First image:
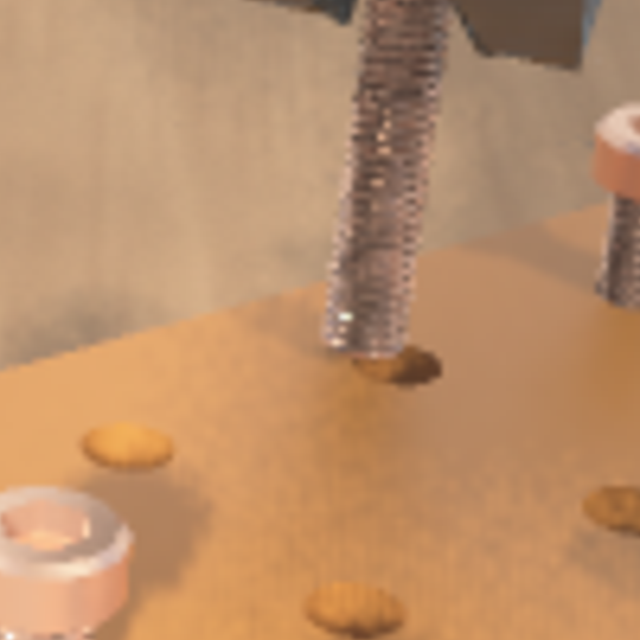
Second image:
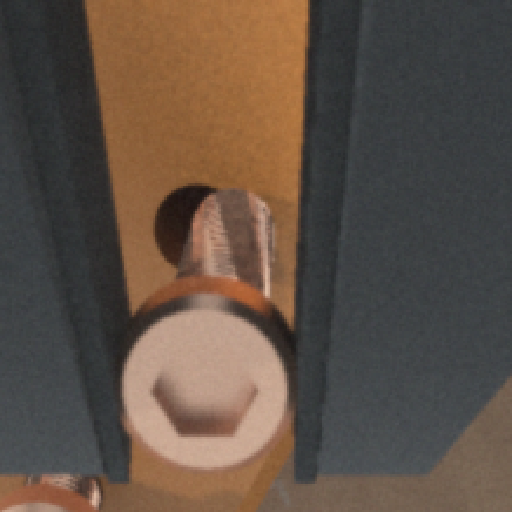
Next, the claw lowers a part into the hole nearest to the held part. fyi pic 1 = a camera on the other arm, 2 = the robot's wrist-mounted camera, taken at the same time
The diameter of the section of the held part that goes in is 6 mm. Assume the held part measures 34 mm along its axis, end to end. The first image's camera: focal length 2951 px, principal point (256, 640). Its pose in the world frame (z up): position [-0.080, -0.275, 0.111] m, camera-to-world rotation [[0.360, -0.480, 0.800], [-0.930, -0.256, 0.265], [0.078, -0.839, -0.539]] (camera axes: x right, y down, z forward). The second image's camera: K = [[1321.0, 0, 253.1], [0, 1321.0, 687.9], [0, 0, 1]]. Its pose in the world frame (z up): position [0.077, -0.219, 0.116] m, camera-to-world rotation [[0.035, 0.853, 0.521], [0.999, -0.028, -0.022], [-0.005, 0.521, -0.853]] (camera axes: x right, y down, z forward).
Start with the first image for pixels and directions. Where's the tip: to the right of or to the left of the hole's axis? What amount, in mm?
Left, 3 mm
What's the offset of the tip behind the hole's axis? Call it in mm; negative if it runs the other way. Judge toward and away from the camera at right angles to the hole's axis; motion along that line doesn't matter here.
1
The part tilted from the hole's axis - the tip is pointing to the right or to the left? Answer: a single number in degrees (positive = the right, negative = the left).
-1
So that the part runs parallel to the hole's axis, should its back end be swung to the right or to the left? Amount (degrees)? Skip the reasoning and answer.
Left, 1°
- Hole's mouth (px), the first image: (397, 364)
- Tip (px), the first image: (363, 341)
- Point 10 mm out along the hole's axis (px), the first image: (412, 234)
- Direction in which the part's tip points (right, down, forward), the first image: [-0.10, 0.84, 0.54]
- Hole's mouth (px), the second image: (197, 229)
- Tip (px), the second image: (233, 229)
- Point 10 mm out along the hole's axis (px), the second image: (191, 264)
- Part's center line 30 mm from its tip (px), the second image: (209, 363)
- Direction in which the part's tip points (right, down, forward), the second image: [0.03, -0.53, 0.85]
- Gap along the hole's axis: 1 mm
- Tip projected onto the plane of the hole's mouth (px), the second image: (233, 226)
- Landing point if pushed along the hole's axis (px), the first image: (361, 357)
